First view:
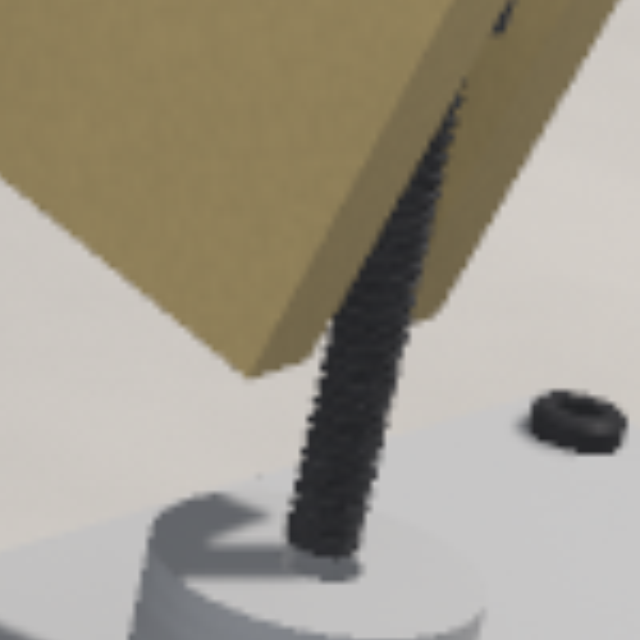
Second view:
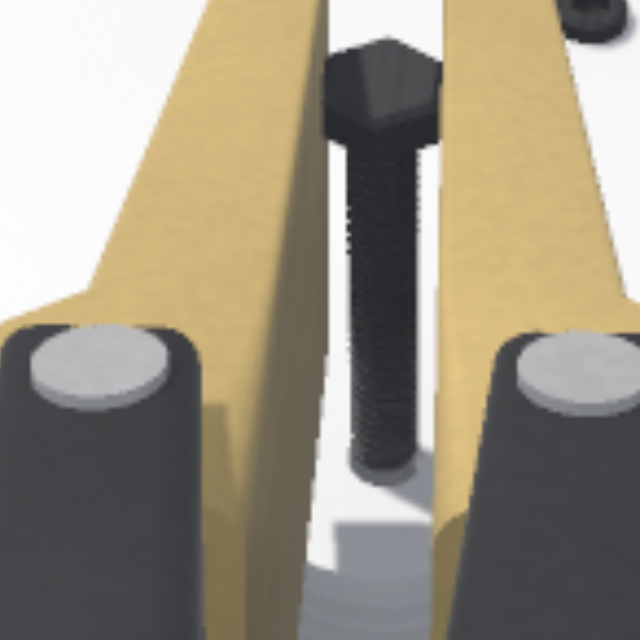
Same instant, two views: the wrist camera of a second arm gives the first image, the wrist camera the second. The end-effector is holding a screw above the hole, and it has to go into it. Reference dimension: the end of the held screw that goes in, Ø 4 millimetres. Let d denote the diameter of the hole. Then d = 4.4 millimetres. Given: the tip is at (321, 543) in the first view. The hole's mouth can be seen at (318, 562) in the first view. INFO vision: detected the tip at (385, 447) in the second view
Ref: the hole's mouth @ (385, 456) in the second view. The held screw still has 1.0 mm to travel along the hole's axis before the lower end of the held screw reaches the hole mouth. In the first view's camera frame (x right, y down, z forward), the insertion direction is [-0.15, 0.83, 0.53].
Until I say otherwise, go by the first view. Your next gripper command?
It's lined up and straight, so slide it straight in.
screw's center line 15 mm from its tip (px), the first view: (385, 254)
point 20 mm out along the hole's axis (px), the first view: (405, 173)
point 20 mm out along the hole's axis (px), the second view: (383, 218)
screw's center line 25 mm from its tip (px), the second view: (382, 138)
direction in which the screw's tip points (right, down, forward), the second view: [-0.02, 0.79, 0.61]
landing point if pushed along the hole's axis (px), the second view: (385, 458)
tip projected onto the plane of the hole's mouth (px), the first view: (316, 561)

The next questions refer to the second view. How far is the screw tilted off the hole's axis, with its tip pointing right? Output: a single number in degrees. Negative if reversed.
0
